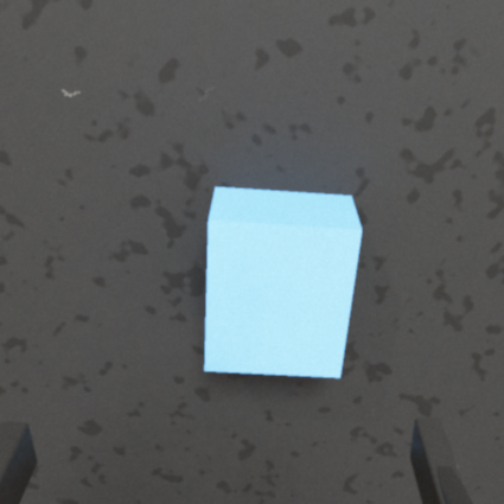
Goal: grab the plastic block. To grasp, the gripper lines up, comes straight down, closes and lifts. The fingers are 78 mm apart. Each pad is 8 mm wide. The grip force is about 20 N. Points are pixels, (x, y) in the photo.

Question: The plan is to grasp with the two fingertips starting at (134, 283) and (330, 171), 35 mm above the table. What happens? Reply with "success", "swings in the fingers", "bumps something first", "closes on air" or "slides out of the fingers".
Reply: closes on air
